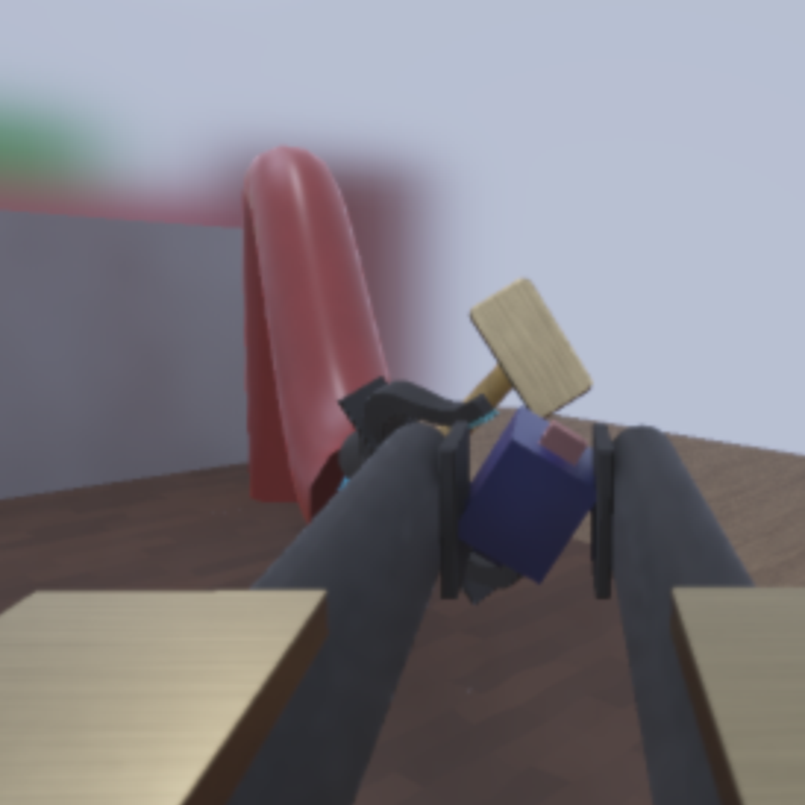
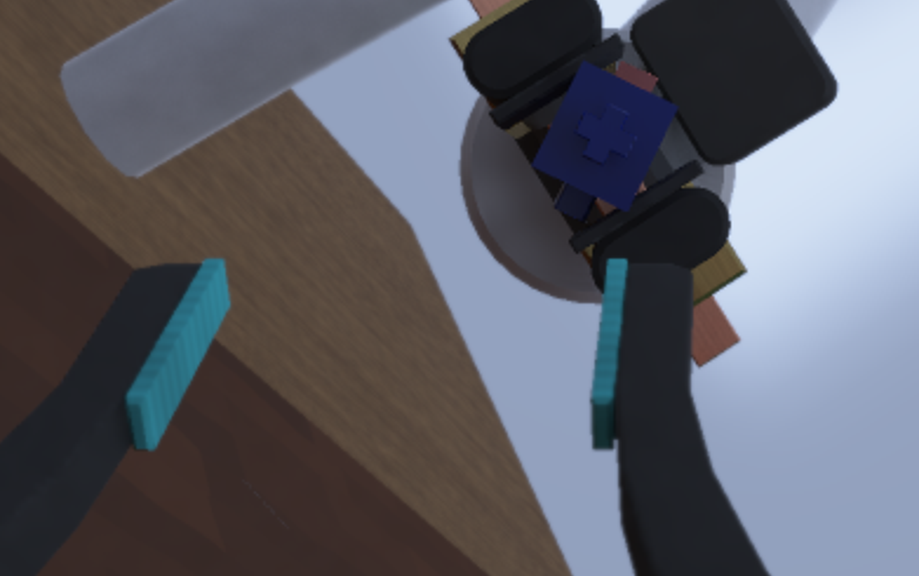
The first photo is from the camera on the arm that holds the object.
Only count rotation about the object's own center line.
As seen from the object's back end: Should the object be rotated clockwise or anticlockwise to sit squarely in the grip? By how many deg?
anticlockwise, 31.9 degrees
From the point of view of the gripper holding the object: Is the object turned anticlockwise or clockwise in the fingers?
clockwise
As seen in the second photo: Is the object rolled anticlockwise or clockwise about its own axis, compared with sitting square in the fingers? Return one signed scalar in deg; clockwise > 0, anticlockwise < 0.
-31.9
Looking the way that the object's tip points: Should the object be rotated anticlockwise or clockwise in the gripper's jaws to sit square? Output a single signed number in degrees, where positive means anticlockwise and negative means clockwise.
31.9
